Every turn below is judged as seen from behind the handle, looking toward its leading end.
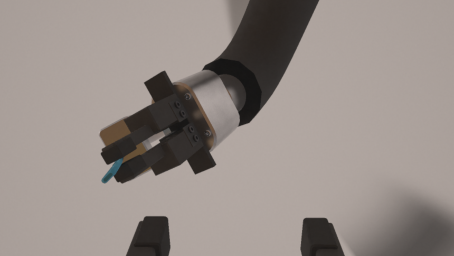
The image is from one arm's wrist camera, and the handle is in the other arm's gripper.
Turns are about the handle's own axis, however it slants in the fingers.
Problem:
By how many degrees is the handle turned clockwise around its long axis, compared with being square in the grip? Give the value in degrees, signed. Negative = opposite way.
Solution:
16.5
